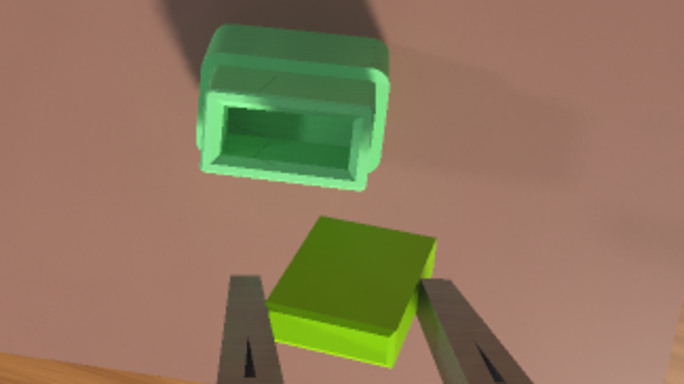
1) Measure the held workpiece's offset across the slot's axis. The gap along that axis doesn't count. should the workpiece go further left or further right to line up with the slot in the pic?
further left
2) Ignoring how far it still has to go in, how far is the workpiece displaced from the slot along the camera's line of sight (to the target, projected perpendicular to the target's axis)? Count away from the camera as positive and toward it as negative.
+10.1 mm
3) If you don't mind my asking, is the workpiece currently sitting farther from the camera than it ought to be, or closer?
farther
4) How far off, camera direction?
10.1 mm too far from the camera.
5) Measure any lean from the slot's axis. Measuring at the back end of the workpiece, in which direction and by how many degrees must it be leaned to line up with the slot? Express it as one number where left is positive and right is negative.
-12°
